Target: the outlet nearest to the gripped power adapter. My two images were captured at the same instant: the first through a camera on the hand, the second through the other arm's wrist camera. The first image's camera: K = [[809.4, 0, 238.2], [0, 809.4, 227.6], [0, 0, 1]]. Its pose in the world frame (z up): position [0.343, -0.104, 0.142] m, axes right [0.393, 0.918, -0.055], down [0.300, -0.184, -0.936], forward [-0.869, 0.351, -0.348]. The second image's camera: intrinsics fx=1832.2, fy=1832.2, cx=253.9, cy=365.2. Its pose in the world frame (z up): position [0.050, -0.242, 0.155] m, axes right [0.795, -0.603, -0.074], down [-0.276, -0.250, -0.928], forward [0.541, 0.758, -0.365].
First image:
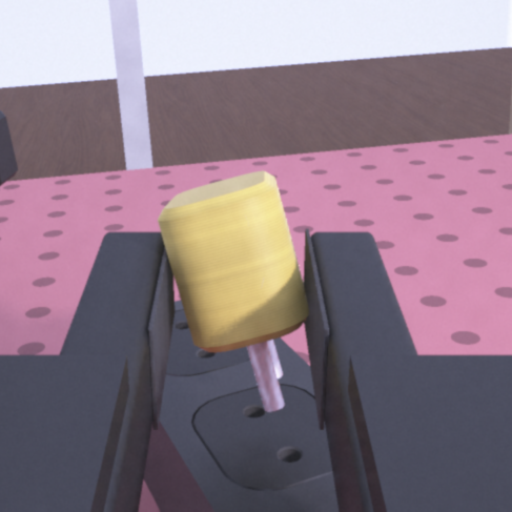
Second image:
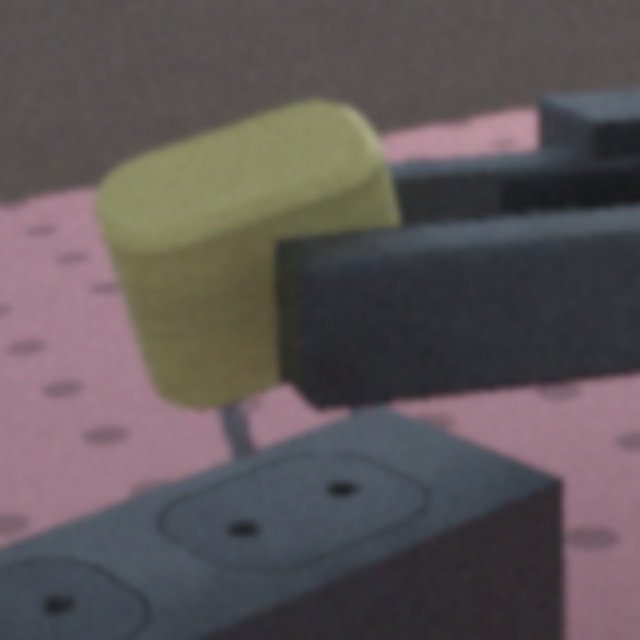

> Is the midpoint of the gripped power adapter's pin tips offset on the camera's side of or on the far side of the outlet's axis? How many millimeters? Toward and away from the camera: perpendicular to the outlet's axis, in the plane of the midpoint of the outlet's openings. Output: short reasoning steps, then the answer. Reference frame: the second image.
The second image: lower end at [303, 431], outlet at [293, 508]
The first image: lower end at [274, 393], outlet at [271, 431]
Let g be the gap along the axis, d the offset away from the second image's camera, and s the offset to the right in the second image
s ≈ 2.3 mm
In the second image it looks 11.4 mm out along the axis: 0.9 g + 0.44 d = 11.4
In the first image it looks 1.1 mm across the axis (right is positive): 0.97 d - 0.23 s = 1.1
Solving: g = 11.8 mm, d = 1.7 mm
=> Far side, 1.7 mm

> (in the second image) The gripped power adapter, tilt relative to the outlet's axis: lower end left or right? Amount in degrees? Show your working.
Lower end at [303, 431]
30 mm back along its center line: [260, 268]
If it were straight, that would be at [289, 240]
The difference has a component of 31.0 px left
At about 7.04 px/mm, that's 31.0 / 7.04 = 4.4 mm
Its upper end leans asin(4.4 / 30) = 8° that way, so its lower end points right
=> Right, 8°

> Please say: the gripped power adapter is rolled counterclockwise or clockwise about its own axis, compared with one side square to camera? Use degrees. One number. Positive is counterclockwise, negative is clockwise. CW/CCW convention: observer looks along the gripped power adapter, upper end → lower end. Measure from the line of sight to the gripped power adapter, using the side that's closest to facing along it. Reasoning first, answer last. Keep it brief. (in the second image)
Across its lower end, its midline runs from [230, 457] to [375, 405]
Square to the camera, that would run from [228, 450] to [378, 411]
So it's rolled about 8° counterclockwise
=> +8

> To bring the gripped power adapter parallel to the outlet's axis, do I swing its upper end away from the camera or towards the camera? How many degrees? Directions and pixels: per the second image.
Away, 15°

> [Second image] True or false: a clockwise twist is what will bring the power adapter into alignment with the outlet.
False

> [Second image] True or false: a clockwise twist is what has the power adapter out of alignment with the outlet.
True

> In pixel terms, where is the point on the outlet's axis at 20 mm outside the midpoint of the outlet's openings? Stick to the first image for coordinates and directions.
[267, 354]

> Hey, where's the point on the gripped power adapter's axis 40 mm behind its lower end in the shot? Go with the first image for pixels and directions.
[226, 220]

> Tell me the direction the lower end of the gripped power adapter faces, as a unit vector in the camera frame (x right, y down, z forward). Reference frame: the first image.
[0.27, 0.95, 0.14]

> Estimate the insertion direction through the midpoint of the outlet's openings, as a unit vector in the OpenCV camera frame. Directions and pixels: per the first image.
[0.05, 0.94, 0.35]

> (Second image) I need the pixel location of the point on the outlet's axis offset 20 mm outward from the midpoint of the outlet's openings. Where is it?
[284, 386]

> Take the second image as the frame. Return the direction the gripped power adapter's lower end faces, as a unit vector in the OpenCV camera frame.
[0.21, 0.78, 0.58]

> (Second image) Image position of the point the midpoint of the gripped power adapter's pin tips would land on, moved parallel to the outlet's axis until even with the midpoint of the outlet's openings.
[308, 502]

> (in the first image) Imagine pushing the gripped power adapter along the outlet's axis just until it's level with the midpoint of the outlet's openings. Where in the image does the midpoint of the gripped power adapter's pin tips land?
[276, 438]

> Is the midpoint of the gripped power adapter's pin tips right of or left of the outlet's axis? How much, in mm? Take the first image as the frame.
Right, 1.1 mm
